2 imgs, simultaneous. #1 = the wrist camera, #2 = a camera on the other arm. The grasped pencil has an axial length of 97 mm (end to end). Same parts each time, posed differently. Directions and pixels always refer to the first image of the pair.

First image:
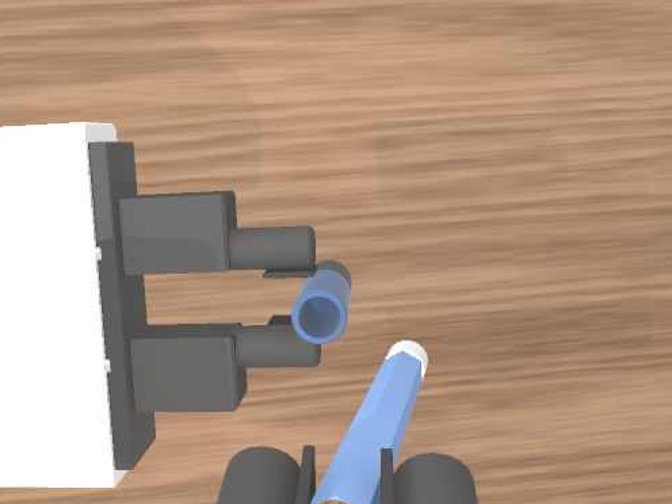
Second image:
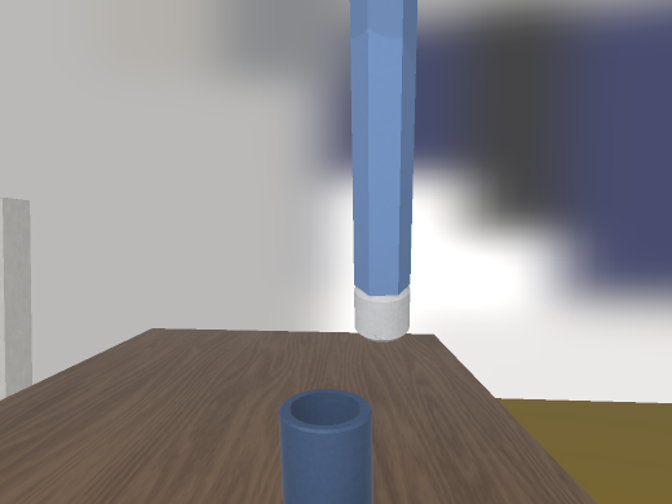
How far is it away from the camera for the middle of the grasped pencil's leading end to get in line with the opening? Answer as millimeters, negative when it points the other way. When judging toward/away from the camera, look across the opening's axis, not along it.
-8.5
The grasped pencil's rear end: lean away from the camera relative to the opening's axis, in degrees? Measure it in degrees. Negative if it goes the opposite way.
0.5
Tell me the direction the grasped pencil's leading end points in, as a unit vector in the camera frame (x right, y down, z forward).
[0.28, -0.11, 0.95]

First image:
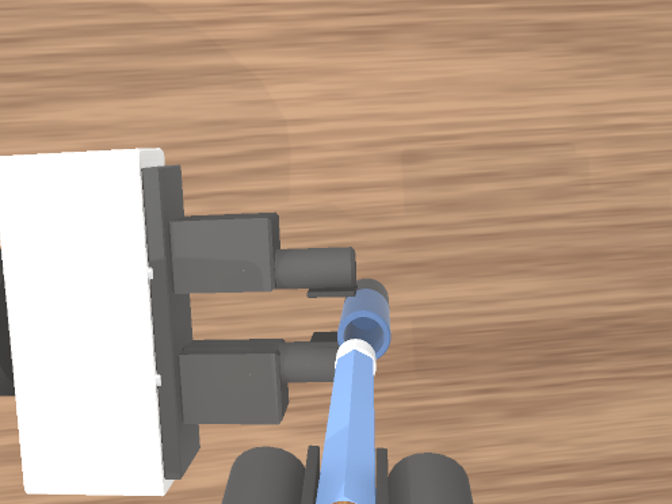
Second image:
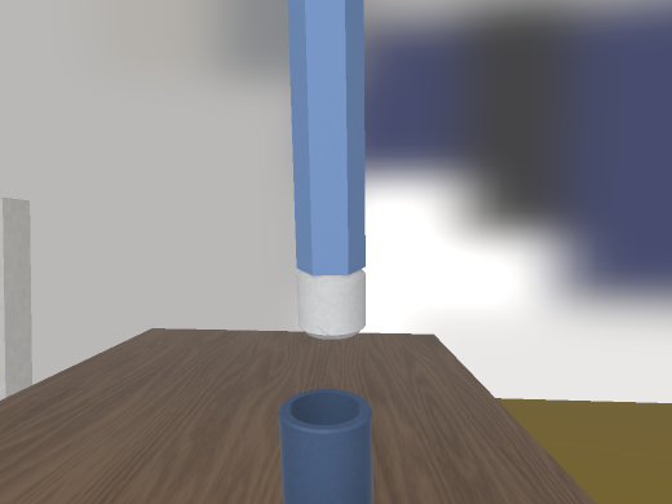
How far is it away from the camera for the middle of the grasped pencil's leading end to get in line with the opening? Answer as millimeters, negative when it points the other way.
-1.7
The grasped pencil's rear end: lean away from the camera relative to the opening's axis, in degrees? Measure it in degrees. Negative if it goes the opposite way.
0.0
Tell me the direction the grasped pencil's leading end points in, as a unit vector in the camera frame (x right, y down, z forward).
[0.11, -0.11, 0.99]

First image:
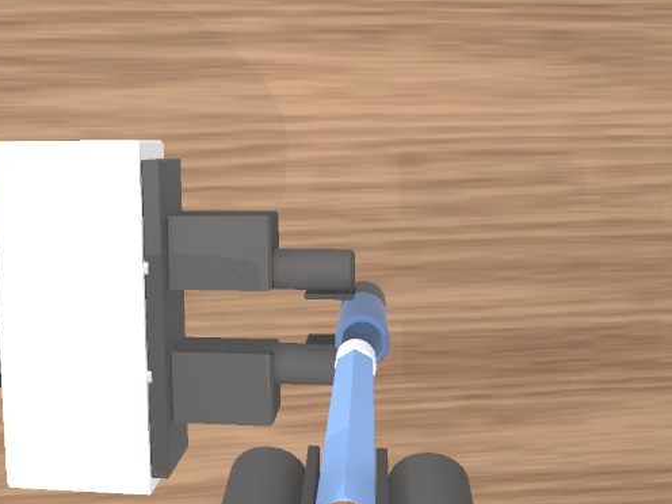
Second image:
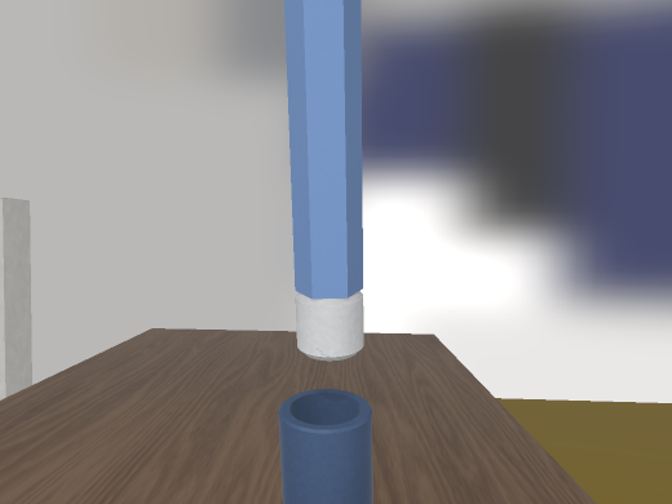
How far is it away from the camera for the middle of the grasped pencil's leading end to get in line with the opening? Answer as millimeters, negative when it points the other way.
-1.2
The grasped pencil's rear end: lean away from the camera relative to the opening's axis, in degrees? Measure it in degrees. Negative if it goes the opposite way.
0.0
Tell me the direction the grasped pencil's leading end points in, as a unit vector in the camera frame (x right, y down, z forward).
[0.11, -0.11, 0.99]

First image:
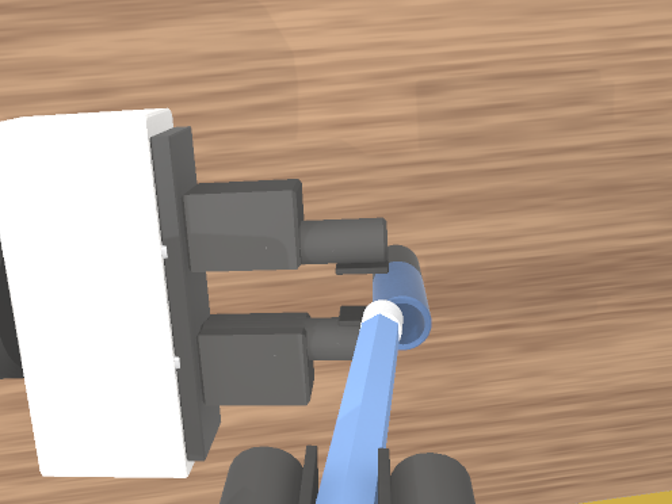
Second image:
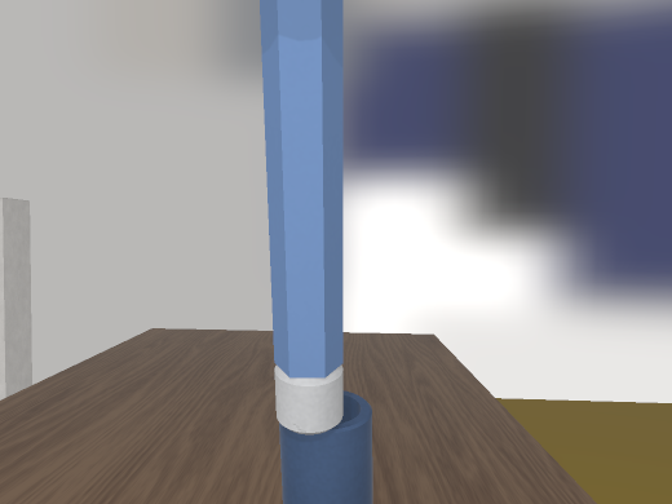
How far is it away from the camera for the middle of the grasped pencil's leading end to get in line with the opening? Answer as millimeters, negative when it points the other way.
2.4
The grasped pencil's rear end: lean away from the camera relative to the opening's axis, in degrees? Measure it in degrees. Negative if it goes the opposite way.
0.7
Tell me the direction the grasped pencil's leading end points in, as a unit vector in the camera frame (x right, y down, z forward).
[0.20, -0.26, 0.94]

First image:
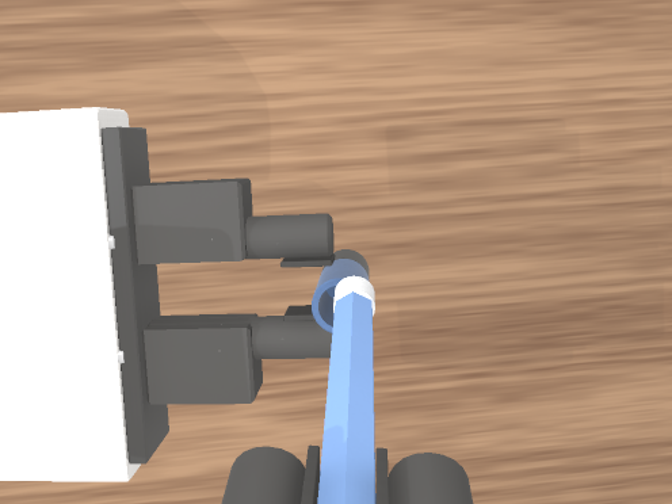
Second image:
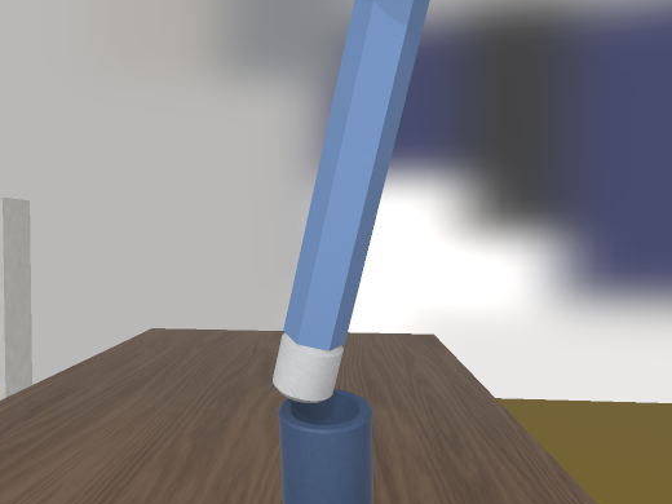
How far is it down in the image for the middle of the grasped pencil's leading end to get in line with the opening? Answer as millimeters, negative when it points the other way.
4.1
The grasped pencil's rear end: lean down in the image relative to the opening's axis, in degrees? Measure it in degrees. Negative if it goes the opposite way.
13.8
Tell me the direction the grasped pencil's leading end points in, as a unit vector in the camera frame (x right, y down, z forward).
[0.10, -0.35, 0.93]
